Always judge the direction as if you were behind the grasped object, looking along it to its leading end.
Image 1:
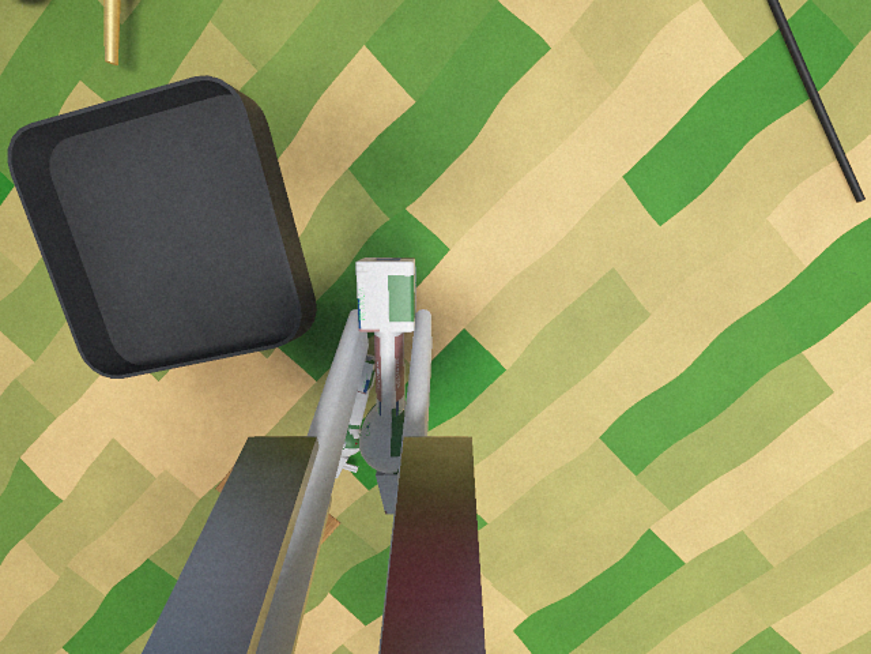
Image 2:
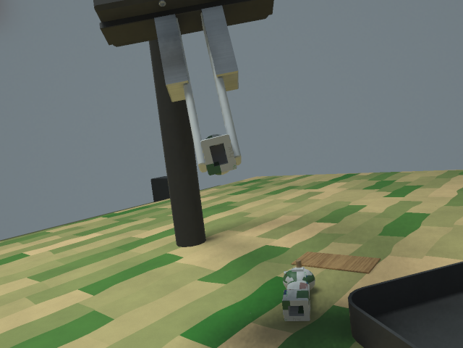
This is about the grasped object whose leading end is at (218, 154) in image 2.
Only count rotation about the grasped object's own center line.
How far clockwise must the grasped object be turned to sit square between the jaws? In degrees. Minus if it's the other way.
-2

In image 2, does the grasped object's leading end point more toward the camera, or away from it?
toward
